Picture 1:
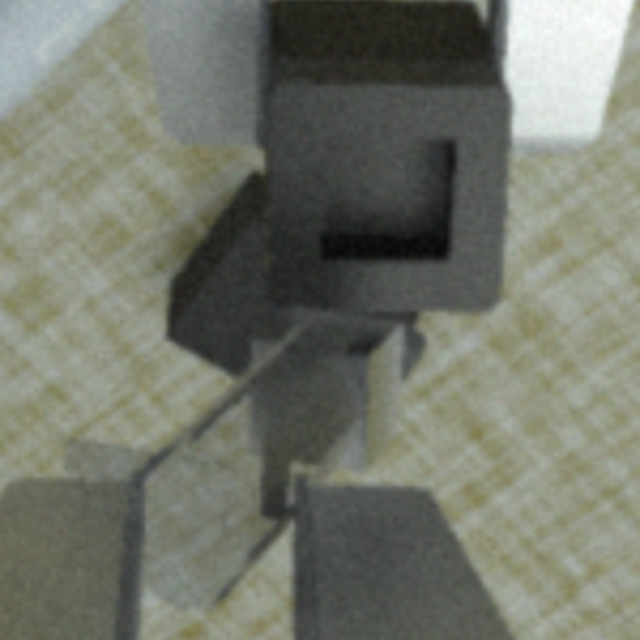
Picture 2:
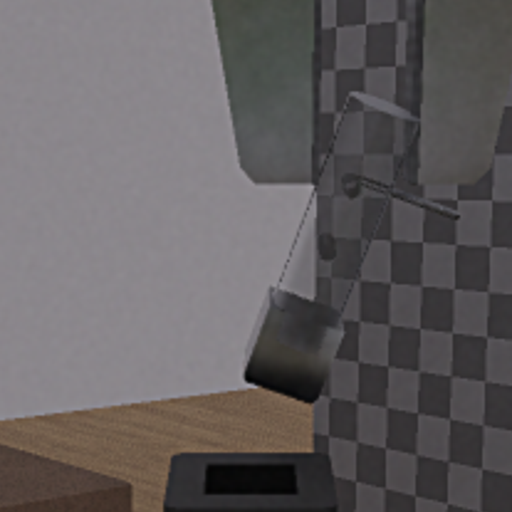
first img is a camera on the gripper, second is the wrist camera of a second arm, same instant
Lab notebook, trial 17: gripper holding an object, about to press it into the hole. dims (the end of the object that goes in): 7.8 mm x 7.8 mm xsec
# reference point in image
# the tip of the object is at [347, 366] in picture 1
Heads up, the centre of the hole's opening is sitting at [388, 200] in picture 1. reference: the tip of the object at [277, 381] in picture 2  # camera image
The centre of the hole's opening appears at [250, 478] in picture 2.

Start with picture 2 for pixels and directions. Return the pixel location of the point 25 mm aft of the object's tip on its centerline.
[367, 150]
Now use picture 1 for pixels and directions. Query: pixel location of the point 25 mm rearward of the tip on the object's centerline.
[215, 501]
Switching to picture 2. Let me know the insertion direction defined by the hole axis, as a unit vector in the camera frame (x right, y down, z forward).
[0.00, 0.96, 0.29]
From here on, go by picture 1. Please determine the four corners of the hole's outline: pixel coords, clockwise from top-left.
[324, 136], [457, 139], [450, 263], [320, 260]
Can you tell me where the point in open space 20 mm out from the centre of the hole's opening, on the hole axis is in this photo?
[406, 311]
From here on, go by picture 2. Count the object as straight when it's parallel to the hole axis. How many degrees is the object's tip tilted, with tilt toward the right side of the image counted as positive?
-20°
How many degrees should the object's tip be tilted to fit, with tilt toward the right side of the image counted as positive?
20°
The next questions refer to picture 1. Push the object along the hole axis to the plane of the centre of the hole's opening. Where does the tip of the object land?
[342, 324]
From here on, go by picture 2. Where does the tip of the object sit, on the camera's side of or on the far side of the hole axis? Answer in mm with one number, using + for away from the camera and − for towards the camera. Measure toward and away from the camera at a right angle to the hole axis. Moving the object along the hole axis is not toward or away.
9.2
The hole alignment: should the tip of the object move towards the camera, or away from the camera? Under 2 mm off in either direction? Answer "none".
towards
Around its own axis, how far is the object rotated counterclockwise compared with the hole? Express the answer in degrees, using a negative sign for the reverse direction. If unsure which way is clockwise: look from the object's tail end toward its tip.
0
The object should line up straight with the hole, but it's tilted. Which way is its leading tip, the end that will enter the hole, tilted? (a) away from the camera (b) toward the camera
a
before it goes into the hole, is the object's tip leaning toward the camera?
no
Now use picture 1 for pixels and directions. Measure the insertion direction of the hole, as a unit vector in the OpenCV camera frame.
[0.01, -0.35, 0.94]
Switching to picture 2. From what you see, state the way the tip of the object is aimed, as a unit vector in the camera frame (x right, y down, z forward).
[-0.34, 0.88, 0.34]
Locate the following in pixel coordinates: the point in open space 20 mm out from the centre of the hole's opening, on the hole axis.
[250, 275]
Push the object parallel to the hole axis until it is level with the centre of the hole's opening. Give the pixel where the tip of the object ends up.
[277, 449]
